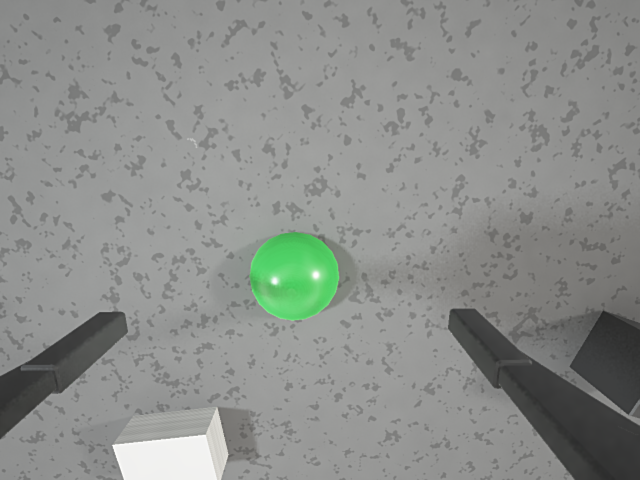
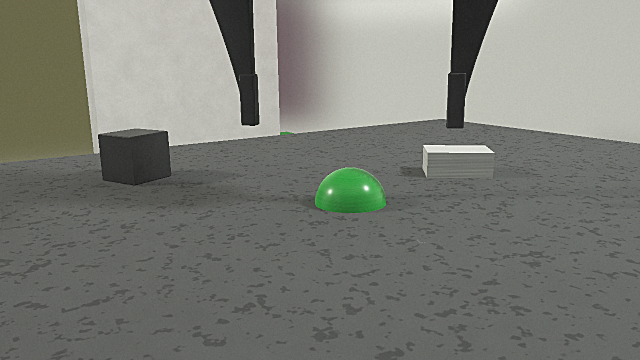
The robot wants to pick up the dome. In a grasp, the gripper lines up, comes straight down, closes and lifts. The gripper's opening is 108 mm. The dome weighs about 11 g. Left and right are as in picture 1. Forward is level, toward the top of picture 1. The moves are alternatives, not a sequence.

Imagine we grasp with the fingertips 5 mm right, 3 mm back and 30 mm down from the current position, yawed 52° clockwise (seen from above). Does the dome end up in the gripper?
No.

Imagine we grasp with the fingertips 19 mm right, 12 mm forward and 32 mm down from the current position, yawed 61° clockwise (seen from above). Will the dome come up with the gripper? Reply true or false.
false
